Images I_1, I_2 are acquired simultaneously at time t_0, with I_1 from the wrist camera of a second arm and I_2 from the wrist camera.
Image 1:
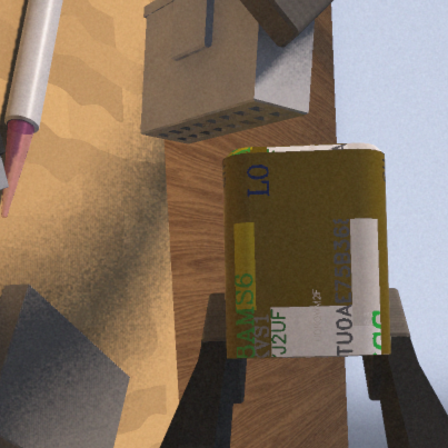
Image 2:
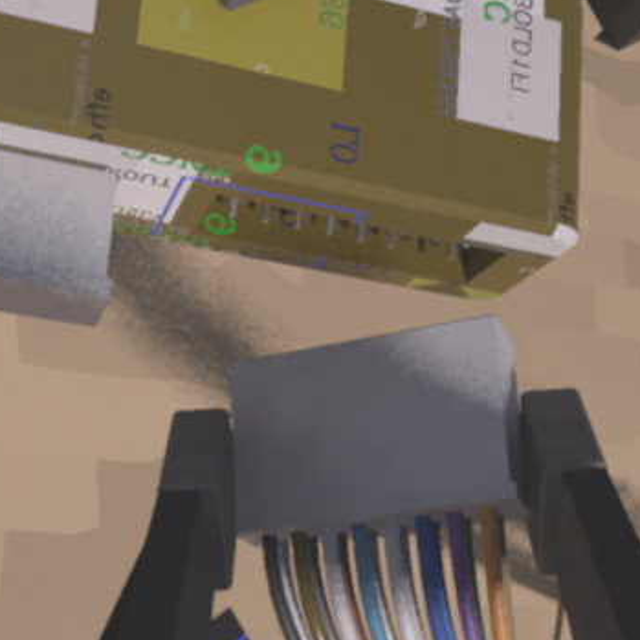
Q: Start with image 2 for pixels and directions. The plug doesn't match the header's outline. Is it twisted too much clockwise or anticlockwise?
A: anticlockwise

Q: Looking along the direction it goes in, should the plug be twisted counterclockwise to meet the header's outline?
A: No.

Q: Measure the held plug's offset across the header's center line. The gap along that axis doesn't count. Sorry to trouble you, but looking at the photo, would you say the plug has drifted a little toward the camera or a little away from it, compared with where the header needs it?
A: away

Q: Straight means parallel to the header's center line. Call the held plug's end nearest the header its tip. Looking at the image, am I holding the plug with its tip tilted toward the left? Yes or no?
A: Yes

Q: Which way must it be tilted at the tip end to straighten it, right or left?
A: right

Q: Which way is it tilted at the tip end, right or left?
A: left

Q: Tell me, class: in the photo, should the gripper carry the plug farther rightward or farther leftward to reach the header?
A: It should carry it farther leftward.

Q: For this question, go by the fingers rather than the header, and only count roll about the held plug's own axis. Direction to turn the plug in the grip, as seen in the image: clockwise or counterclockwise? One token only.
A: clockwise

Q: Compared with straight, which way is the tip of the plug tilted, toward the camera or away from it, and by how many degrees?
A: Away from the camera, 3°

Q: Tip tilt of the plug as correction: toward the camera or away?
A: As correction, the tip should be tilted 3° toward the camera.

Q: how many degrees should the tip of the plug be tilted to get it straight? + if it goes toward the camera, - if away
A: +3°
